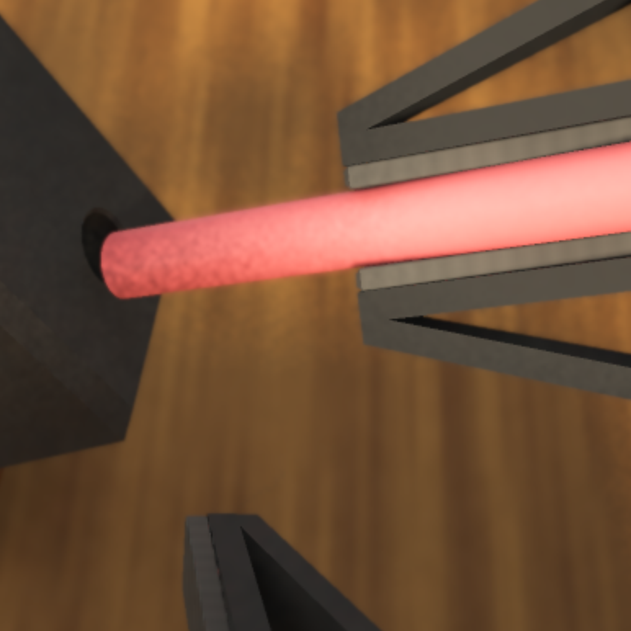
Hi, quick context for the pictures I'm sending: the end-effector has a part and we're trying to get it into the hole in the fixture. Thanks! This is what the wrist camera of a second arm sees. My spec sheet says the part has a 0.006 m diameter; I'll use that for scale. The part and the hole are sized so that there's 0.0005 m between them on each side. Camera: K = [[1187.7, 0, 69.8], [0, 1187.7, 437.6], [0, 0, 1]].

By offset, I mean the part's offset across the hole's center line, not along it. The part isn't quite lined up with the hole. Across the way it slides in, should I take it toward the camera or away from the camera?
away
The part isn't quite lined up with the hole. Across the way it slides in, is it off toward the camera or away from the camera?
toward
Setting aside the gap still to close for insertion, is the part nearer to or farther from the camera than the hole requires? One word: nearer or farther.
nearer
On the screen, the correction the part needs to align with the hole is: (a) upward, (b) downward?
(a) upward
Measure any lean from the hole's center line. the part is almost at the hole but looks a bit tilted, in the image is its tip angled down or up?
its tip is angled up.
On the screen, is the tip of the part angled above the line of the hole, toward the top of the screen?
Yes
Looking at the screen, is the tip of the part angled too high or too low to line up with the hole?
Too high
